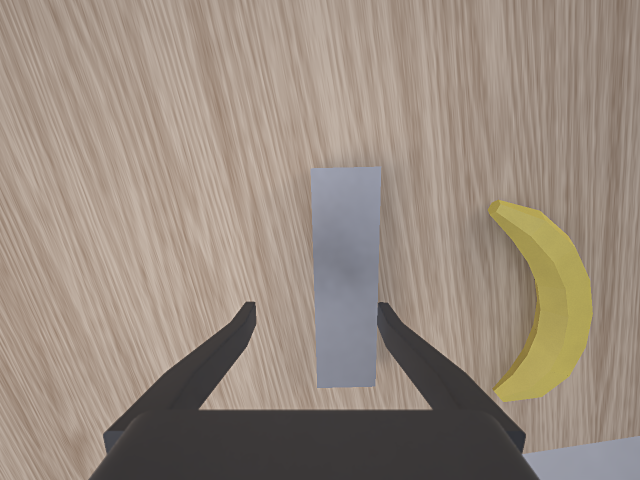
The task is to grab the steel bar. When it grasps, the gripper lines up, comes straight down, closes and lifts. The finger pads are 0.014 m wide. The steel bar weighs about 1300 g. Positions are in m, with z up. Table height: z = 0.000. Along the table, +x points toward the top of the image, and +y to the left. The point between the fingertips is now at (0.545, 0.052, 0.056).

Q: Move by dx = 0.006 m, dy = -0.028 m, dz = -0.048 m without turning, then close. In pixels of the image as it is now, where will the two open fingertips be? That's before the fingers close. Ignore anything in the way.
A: (308, 274) and (402, 274)

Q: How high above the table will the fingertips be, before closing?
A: 0.009 m

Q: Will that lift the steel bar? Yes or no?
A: Yes

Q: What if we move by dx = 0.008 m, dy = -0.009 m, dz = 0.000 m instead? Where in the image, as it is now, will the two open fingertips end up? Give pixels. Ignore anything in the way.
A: (271, 299) and (394, 300)

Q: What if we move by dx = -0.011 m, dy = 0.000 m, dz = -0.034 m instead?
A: (267, 303) and (366, 304)

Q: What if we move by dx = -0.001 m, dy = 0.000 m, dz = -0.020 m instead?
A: (262, 299) and (370, 300)

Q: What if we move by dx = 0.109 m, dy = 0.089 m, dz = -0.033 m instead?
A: (107, 118) and (225, 119)

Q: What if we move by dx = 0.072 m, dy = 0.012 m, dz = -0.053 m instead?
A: (250, 181) and (349, 181)

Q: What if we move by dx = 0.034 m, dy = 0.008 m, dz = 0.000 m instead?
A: (237, 255) and (365, 255)

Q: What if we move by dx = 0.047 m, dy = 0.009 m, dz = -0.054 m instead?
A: (255, 217) and (352, 217)
